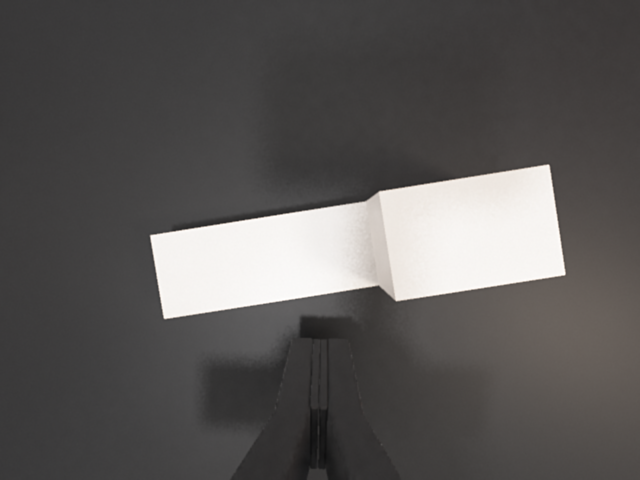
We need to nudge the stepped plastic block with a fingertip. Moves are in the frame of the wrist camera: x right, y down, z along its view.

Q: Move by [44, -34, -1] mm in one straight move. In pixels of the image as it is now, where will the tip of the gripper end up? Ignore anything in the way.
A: [460, 260]

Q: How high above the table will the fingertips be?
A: 12 mm

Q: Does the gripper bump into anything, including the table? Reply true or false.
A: true

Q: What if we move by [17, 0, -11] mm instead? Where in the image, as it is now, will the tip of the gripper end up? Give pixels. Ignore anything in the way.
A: [380, 380]
